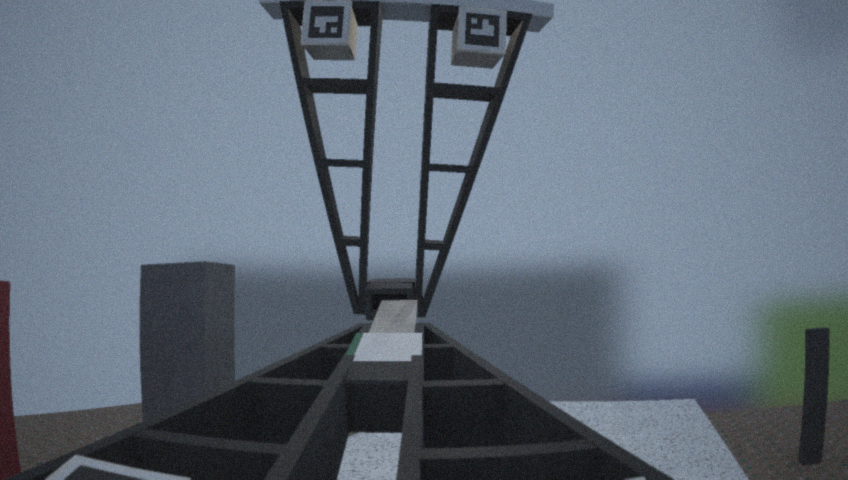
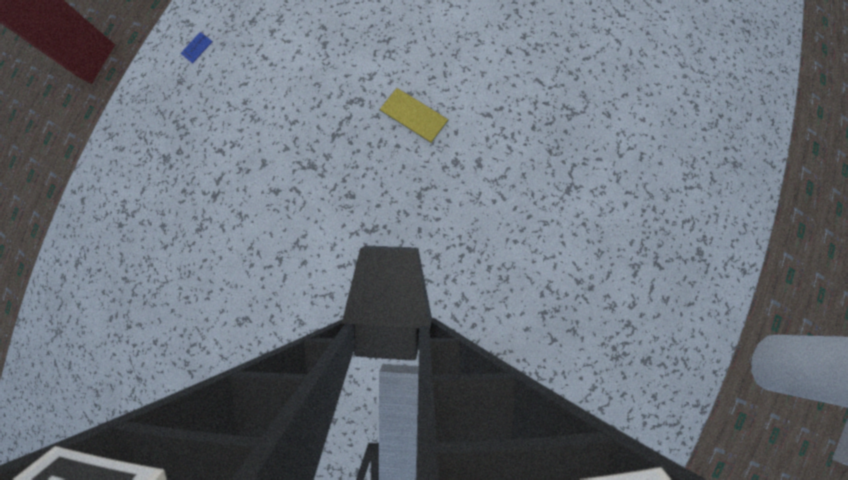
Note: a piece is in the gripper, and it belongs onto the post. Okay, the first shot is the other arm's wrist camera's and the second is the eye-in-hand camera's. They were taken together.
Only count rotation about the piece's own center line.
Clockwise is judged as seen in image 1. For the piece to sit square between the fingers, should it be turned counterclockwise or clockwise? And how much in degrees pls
3.9 deg clockwise

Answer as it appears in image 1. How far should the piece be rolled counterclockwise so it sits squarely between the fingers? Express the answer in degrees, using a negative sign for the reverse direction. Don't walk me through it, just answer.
-3.9
